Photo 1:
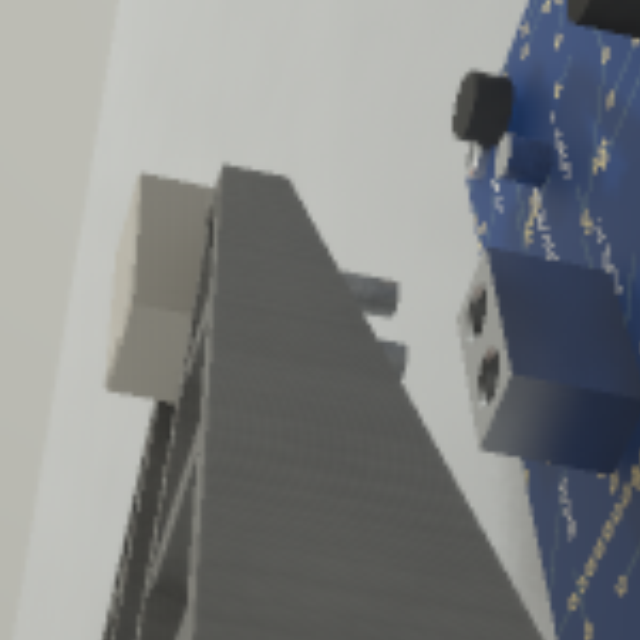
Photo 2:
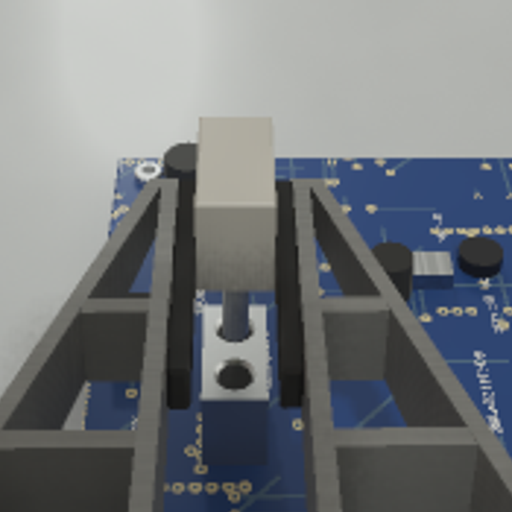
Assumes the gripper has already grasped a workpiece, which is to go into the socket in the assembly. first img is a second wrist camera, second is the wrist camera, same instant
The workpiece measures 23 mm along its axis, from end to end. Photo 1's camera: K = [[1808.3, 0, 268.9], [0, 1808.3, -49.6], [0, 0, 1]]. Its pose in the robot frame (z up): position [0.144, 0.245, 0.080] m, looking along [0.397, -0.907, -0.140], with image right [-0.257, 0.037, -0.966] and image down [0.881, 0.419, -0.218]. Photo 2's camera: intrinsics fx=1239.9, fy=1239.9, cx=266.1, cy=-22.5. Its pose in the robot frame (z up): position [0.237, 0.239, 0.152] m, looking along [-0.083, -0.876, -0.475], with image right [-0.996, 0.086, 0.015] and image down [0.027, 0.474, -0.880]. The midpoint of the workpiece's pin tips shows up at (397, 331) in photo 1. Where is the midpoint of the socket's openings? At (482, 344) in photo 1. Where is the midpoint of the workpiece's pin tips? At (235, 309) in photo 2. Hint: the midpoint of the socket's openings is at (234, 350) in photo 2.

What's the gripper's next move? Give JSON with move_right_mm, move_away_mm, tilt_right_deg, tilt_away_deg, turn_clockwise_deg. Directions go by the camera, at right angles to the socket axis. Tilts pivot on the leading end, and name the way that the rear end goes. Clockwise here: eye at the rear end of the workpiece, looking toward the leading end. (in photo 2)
{"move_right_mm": 0.0, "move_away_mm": 0.5, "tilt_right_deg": 0, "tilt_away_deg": 0, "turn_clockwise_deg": 0}
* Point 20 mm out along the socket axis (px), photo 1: (251, 299)
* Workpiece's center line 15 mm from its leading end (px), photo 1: (222, 296)
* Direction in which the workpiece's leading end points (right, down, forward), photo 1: [0.97, 0.22, 0.14]
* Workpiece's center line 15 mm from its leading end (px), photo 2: (235, 214)
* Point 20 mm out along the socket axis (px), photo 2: (235, 228)
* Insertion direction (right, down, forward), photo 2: [-0.02, 0.88, 0.47]
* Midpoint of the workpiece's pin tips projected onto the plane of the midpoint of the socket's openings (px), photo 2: (235, 353)
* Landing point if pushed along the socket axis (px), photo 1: (483, 347)
